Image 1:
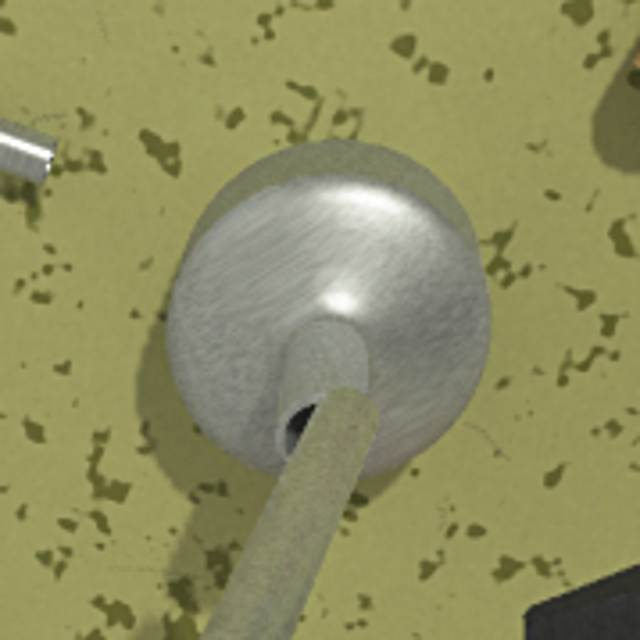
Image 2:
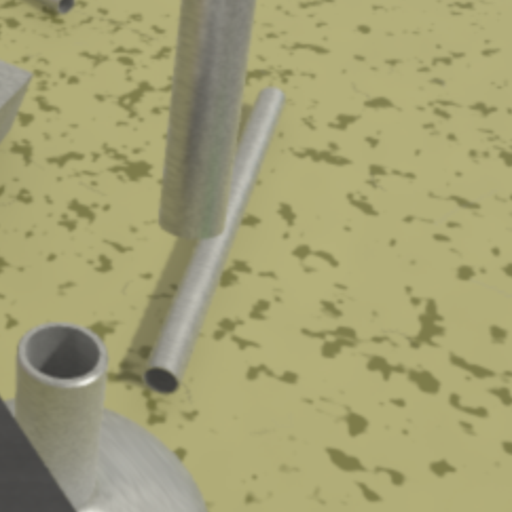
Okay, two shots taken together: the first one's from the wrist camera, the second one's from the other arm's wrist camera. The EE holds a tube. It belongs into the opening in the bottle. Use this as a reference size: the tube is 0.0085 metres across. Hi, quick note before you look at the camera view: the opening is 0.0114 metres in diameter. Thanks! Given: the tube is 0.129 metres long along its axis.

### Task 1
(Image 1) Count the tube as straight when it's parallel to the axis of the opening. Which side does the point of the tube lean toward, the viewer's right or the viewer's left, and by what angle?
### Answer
The viewer's right, 10°
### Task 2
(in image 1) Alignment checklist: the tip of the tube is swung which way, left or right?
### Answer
right
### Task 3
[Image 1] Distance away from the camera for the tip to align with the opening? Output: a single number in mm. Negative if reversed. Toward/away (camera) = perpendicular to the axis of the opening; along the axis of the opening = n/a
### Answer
+15.4
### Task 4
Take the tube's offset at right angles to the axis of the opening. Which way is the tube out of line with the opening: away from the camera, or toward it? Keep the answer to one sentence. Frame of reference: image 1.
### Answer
It is out of line toward the camera.
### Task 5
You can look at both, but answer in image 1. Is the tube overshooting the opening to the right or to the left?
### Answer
right
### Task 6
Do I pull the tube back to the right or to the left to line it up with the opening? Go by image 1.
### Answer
left
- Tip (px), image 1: [346, 418]
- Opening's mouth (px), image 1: [321, 438]
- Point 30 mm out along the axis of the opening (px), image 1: [318, 531]
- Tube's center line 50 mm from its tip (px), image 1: [260, 606]
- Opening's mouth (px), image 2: [62, 351]
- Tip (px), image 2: [191, 223]
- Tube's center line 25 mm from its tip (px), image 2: [212, 44]
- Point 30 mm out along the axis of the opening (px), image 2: [72, 197]
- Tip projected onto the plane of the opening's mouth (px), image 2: [167, 370]
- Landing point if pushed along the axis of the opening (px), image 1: [347, 339]
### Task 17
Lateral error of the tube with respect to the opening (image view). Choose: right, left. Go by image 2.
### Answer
Right
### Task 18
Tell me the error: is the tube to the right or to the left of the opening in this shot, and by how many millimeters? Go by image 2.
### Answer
To the right, 15.7 millimeters
